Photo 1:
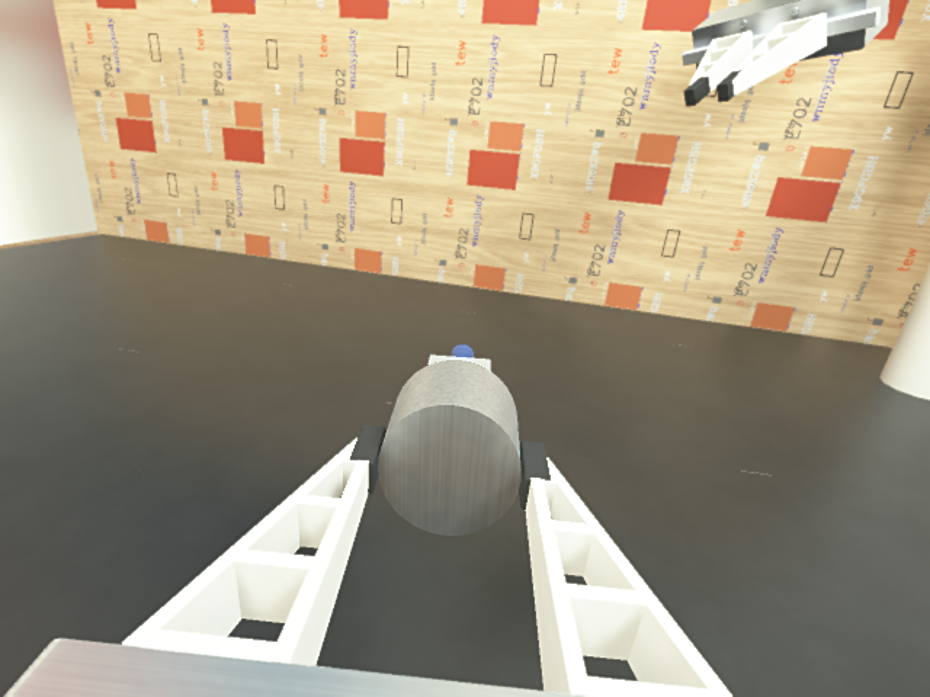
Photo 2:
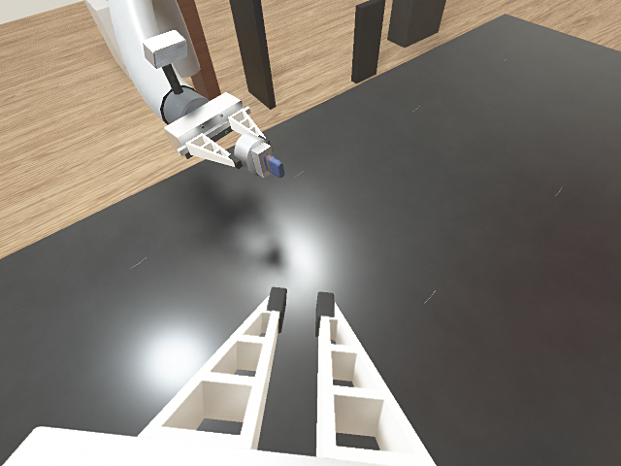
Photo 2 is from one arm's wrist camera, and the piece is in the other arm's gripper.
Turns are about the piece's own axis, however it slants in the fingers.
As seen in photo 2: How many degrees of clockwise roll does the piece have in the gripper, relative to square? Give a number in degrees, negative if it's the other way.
2
